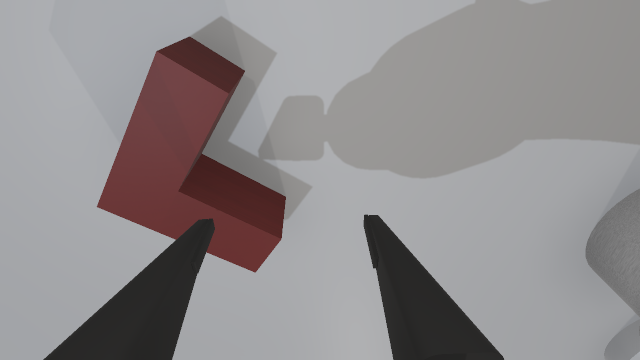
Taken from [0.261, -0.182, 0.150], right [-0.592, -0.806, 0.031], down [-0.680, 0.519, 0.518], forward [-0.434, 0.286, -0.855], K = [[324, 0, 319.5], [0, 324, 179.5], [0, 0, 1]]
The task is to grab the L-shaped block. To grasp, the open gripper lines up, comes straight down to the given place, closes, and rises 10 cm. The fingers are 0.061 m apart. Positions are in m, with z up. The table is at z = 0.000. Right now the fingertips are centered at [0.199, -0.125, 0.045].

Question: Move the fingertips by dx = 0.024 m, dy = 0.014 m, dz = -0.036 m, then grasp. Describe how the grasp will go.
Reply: A finger hits the L-shaped block on the way in.

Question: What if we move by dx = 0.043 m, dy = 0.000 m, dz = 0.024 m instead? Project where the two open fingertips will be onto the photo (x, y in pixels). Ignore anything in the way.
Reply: [85, 183] and [297, 178]

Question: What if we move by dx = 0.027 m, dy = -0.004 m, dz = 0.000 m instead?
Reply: [166, 172] and [332, 168]
